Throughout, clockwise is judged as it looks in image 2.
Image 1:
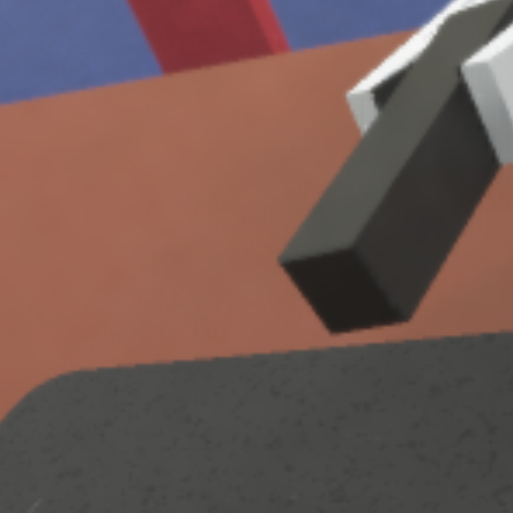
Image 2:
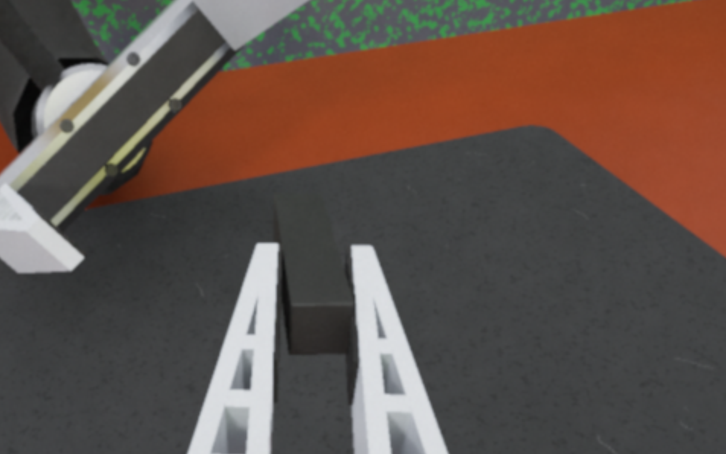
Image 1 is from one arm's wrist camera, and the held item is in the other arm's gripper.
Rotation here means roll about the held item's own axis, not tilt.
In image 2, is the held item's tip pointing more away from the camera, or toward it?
Away
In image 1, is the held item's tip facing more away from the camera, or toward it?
Toward
